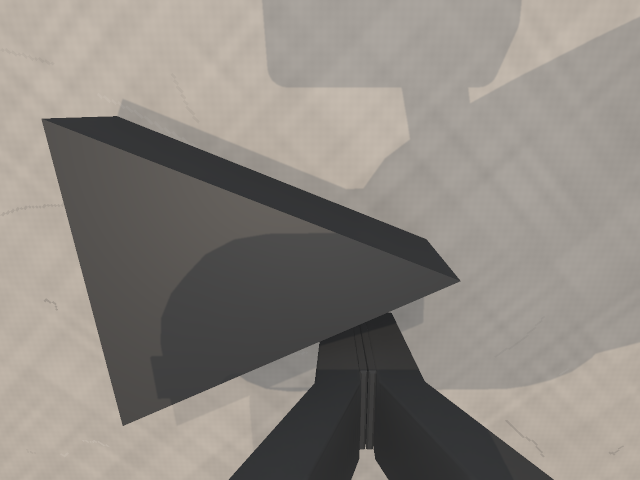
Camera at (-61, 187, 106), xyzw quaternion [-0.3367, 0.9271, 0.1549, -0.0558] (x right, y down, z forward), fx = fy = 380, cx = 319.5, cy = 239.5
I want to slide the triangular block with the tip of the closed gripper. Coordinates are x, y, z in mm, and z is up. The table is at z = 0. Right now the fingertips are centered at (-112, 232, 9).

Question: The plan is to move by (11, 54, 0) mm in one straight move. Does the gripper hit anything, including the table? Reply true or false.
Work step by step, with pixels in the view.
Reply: Path of the gripper's tip: (356, 347) to (221, 437)
Height above the table: 9 mm to 9 mm
Nothing is in the way.
Answer: false

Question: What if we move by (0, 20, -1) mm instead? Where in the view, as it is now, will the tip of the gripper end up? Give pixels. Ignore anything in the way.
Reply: (313, 388)

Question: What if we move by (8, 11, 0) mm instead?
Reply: (312, 357)

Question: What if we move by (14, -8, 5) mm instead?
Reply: (339, 311)

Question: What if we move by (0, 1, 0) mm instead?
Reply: (353, 350)
